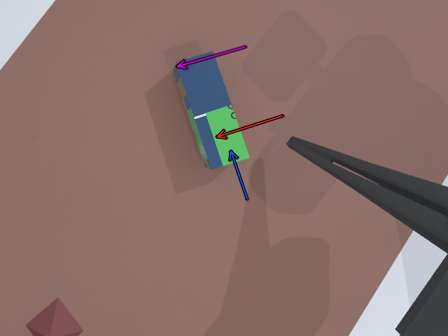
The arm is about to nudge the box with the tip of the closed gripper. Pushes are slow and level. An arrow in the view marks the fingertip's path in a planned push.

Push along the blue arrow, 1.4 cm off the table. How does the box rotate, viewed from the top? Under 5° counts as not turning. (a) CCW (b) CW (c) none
c
